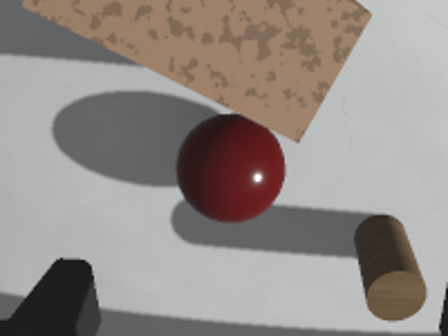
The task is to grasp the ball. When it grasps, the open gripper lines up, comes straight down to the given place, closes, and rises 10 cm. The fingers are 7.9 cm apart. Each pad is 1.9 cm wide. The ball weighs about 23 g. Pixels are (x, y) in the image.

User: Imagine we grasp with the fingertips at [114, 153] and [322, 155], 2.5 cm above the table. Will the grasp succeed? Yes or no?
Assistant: Yes
